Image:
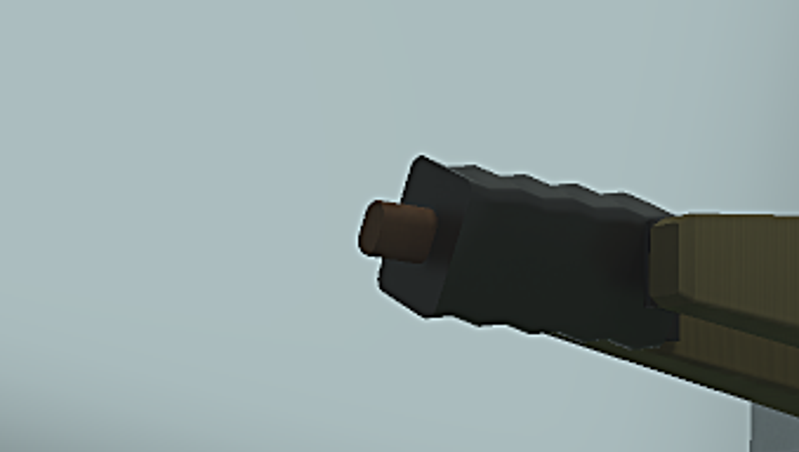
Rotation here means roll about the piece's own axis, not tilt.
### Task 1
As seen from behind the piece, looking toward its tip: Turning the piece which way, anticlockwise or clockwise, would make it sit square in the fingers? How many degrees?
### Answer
26 degrees clockwise

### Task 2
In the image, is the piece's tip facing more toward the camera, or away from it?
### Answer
toward
